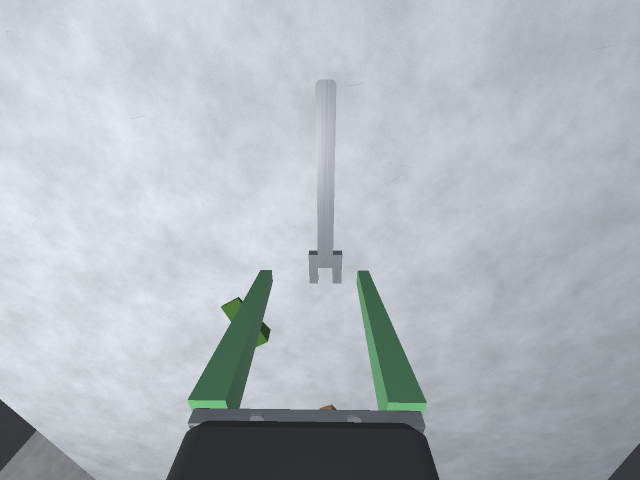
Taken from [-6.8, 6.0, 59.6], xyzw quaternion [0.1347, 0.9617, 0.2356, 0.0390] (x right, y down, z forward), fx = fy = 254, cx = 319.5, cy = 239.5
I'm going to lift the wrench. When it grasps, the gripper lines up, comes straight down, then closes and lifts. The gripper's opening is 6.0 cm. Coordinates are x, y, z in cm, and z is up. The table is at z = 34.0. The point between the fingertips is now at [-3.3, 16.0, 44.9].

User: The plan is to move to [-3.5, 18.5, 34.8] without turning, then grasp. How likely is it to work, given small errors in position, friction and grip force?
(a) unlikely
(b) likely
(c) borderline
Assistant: c
